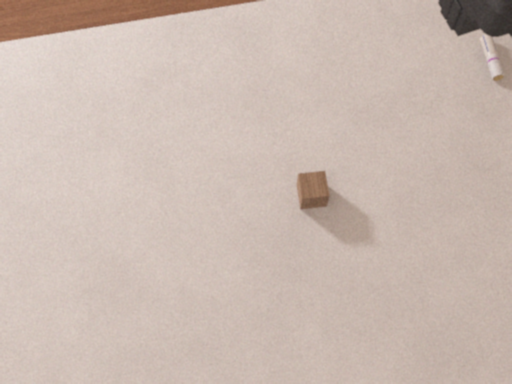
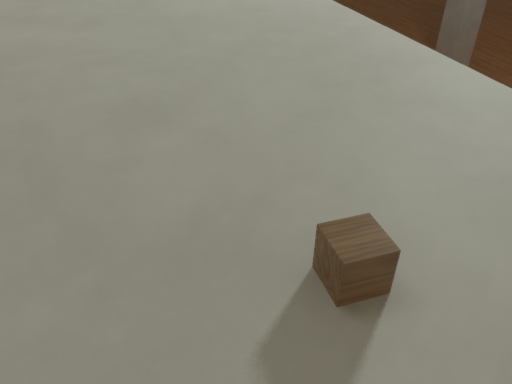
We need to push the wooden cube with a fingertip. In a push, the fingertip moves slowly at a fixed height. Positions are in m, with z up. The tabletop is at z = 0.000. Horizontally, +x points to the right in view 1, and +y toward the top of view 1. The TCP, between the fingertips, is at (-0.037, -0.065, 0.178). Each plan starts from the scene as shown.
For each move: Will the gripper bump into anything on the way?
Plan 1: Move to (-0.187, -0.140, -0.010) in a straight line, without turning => Yes
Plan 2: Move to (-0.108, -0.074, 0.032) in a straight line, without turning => No
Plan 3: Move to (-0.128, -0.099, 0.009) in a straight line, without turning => Yes
